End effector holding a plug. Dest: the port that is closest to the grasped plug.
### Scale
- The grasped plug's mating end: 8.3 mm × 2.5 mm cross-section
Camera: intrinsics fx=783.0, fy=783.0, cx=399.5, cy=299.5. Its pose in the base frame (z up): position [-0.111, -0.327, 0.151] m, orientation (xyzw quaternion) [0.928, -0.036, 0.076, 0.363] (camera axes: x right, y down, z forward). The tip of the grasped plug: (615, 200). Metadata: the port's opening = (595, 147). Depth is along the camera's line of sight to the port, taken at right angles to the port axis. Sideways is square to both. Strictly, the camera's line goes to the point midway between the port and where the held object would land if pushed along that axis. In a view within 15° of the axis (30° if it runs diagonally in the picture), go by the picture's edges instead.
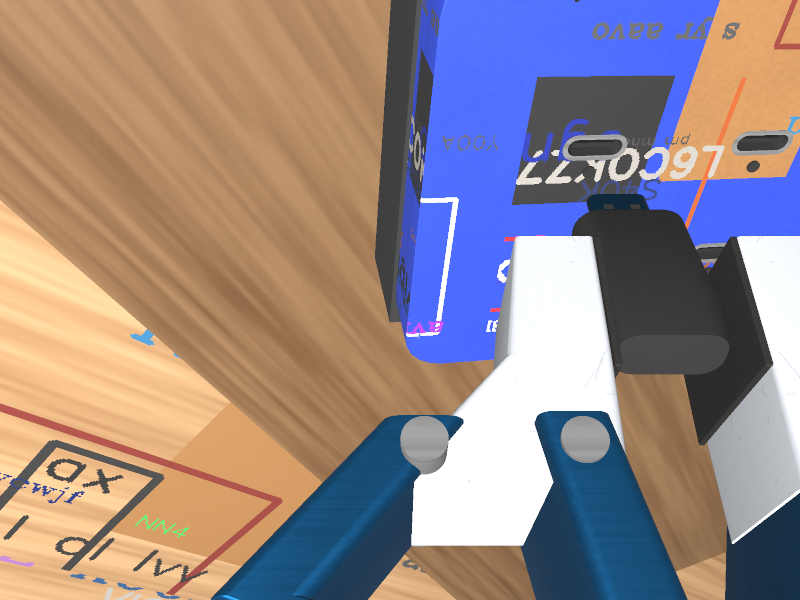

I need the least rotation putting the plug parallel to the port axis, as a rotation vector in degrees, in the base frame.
[1, 10, 0]
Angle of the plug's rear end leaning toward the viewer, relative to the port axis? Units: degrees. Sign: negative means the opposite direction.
6
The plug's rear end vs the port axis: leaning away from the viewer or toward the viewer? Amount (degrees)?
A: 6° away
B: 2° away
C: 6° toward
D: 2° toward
C
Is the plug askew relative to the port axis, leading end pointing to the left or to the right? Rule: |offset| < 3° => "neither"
Right
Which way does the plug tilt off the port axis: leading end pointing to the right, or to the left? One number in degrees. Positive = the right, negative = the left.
7
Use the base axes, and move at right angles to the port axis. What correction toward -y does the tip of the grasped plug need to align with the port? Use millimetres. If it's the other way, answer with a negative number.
-2.5
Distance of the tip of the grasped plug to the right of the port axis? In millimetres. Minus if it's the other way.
-1.6
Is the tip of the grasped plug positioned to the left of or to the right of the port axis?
Left
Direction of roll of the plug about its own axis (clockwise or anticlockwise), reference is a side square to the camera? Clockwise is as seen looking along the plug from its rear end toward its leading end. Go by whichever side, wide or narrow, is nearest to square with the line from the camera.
Clockwise
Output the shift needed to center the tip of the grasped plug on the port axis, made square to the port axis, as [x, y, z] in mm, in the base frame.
[0.2, 2.5, 0.0]
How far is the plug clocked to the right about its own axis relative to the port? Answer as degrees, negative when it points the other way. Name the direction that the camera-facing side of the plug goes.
-4
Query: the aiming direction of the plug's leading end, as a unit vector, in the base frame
[0.17, -0.01, -0.99]
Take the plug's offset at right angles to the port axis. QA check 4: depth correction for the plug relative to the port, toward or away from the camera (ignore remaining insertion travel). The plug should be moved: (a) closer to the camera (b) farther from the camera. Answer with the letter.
a
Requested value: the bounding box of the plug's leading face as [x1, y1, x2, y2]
[586, 193, 644, 207]
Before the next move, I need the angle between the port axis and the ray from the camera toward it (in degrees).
39°
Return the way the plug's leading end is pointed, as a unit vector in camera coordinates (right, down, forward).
[0.00, -0.67, 0.74]
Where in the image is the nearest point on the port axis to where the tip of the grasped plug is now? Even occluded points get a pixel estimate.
(619, 185)
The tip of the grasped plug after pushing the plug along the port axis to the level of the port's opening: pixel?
(591, 162)
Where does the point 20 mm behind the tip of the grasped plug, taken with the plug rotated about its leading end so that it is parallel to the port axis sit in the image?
(674, 293)
